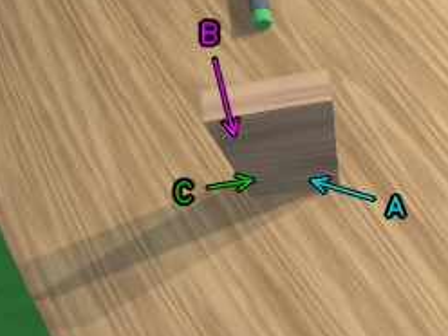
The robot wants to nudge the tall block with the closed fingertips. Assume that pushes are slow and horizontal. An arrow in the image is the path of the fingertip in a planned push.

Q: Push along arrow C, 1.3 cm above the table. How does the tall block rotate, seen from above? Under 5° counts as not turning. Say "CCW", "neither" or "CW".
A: neither
